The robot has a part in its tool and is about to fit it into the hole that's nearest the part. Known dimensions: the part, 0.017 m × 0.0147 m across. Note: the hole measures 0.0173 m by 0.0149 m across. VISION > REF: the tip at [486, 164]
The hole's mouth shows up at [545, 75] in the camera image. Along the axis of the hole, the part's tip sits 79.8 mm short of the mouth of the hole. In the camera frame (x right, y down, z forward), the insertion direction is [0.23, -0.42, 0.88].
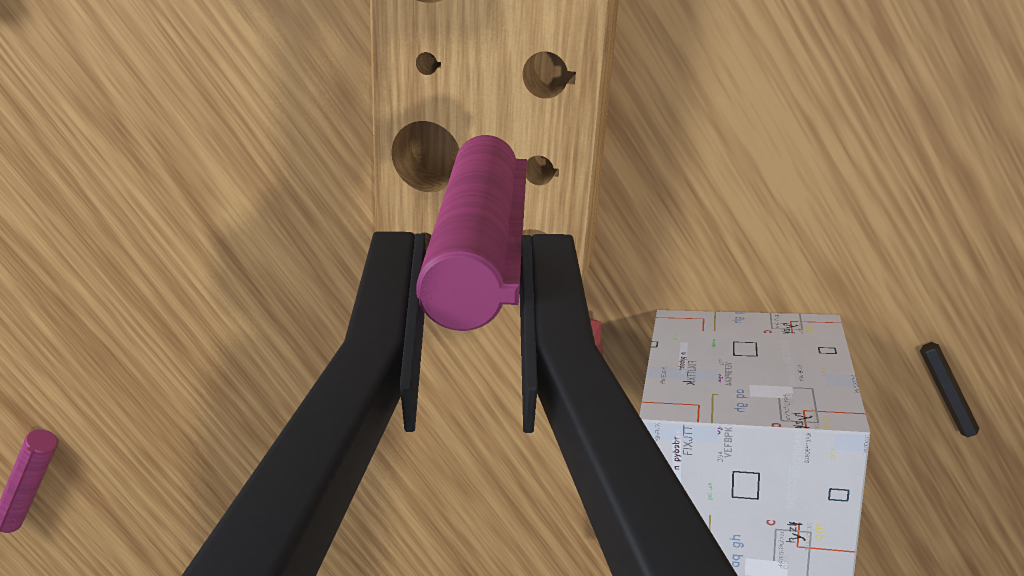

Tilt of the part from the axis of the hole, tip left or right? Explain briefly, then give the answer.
Tip at [486, 164]
50 mm back along its center line: [470, 245]
If it were straight, that would be at [419, 240]
The difference has a component of 49.3 px right
At about 5.14 px/mm, that's 49.3 / 5.14 = 9.6 mm
Its back end leans asin(9.6 / 50) = 11° that way, so its tip points left
Final answer: Left

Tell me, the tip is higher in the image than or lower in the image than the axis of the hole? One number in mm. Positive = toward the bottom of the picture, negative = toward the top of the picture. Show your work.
Tip at [486, 164], hole at [545, 75]
Gap along the axis ≈ 79.8 mm
Pushed straight in, it lands at [548, 93]
Its miss has a component of 17.5 px toward the bottom of the picture
Scale that way ≈ 3.14 px/mm
Offset = 17.5 / 3.14 = 5.6 mm
Final answer: 5.6

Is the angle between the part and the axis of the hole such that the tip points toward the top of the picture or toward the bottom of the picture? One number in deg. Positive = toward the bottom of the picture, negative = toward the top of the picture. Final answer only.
0

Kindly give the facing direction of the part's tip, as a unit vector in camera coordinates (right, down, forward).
[0.04, -0.44, 0.90]

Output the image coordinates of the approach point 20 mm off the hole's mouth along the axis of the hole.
[532, 88]

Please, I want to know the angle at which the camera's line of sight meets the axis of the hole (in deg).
15

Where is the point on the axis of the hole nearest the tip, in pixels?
[481, 140]
